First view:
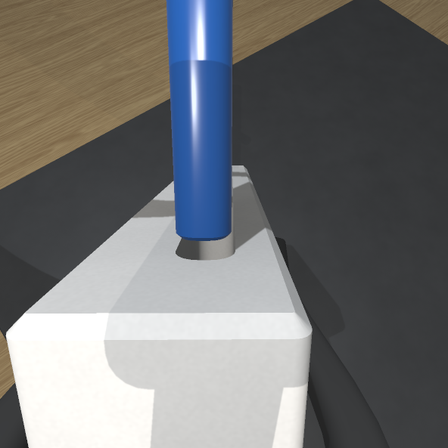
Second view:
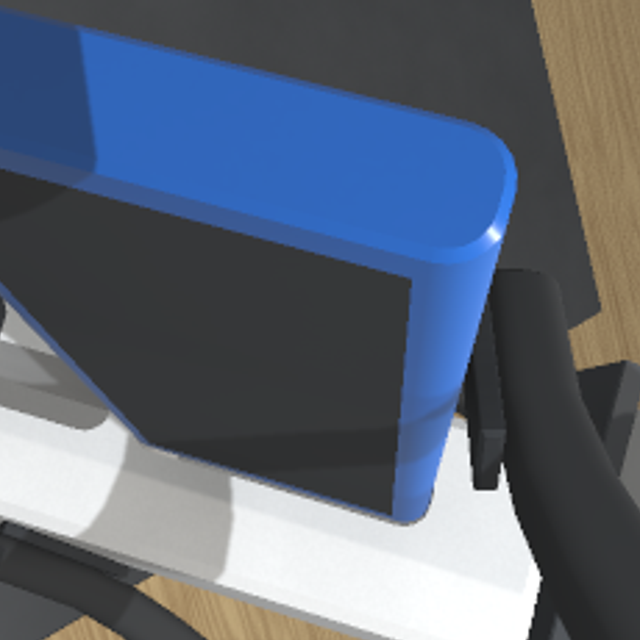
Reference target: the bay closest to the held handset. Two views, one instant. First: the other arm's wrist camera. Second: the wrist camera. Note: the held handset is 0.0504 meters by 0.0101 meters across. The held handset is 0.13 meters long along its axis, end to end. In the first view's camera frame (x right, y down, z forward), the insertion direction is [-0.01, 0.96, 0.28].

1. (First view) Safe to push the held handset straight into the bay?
Yes. It's lined up and straight, so guide it straight in.

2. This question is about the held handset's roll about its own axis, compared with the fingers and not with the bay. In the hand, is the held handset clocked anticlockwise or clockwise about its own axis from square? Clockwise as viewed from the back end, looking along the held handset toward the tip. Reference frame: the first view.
clockwise
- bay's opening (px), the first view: (211, 221)
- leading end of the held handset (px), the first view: (210, 209)
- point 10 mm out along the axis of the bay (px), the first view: (211, 180)
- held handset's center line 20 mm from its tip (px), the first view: (209, 123)
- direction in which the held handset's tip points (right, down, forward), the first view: [-0.01, 0.96, 0.27]
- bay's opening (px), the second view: (281, 456)
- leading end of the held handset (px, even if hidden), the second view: (280, 454)
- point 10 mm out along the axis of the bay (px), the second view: (277, 444)
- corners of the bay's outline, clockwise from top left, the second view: (147, 382), (440, 468), (422, 533), (126, 444)
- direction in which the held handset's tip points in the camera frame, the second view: [0.06, 0.34, 0.94]
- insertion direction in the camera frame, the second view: [0.06, 0.33, 0.94]
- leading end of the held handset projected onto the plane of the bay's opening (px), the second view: (281, 457)
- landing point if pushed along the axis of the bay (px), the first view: (210, 221)
